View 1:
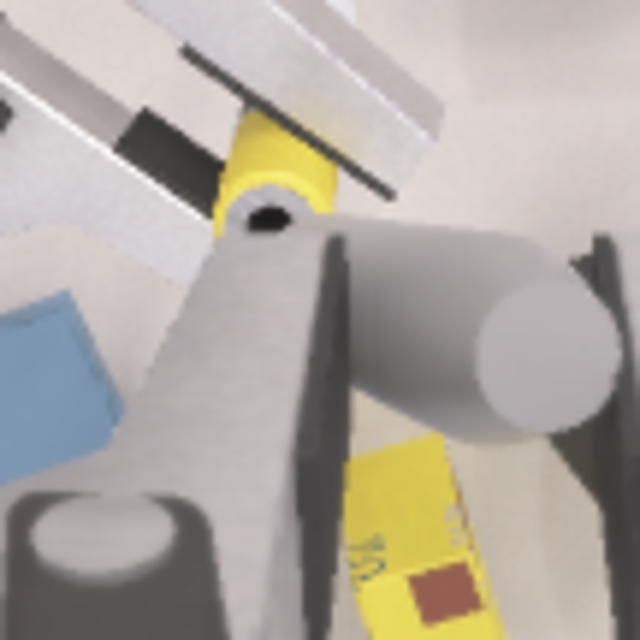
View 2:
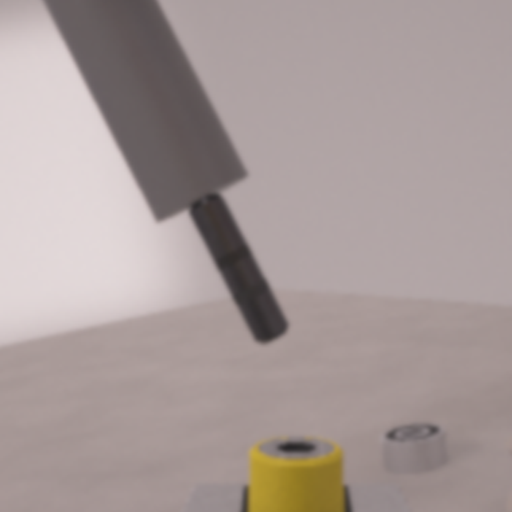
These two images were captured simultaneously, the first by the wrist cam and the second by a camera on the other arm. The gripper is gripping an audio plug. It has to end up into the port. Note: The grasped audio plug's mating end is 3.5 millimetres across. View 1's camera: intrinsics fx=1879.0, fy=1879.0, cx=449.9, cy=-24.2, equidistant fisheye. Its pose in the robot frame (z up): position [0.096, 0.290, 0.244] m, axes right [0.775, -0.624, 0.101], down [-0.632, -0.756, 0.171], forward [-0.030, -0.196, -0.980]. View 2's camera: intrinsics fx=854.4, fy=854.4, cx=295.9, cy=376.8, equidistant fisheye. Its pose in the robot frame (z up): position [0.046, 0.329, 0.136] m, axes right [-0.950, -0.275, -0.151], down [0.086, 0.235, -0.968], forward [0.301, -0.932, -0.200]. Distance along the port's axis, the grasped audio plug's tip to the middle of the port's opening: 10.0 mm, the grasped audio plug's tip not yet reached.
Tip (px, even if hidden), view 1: (286,275)
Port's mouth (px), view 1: (271,228)
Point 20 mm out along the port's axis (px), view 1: (246,360)
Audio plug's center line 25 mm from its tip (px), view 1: (373,303)
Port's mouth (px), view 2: (296,447)
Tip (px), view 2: (275,338)
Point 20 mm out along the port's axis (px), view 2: (296,226)
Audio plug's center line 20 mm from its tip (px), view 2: (172,139)
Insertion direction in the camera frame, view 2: [0.00, 0.98, 0.21]
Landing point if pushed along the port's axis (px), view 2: (275,445)
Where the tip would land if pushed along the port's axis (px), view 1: (296,215)
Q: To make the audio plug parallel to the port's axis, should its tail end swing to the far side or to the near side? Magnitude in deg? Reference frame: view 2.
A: 0°
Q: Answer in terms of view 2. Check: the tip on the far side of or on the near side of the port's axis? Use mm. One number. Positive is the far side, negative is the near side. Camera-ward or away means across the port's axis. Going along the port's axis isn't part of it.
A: 0.9
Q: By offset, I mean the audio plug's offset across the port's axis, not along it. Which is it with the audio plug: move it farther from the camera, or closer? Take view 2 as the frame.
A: Move it closer to the camera, 0.9 mm.
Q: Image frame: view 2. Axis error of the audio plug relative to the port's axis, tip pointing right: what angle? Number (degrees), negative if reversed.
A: 27
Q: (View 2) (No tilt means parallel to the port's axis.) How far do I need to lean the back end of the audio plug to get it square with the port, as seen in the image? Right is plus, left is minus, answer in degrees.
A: 27°
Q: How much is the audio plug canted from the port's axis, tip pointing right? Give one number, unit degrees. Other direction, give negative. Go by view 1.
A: -11
